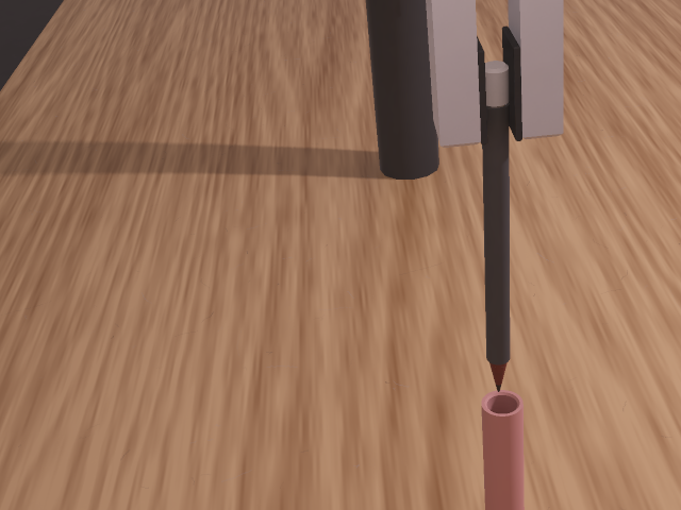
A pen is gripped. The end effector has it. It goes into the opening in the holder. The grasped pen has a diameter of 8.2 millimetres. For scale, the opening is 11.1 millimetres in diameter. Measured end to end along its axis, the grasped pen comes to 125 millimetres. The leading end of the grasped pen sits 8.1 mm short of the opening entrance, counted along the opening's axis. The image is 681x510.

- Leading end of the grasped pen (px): (498, 391)
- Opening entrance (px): (502, 402)
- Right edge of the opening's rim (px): (517, 402)
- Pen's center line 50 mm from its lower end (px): (497, 276)
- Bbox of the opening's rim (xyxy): [487, 393, 517, 412]
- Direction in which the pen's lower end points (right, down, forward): [0.09, 0.84, 0.54]
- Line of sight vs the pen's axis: 50°
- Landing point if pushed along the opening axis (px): (499, 408)
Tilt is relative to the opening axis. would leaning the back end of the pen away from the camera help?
yes
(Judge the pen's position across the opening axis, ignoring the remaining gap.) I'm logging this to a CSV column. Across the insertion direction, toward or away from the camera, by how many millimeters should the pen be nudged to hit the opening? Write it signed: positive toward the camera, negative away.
-3.4
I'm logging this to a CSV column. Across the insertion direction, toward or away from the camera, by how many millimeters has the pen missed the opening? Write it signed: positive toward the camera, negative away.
3.4
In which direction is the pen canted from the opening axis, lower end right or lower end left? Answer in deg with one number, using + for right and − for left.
-1
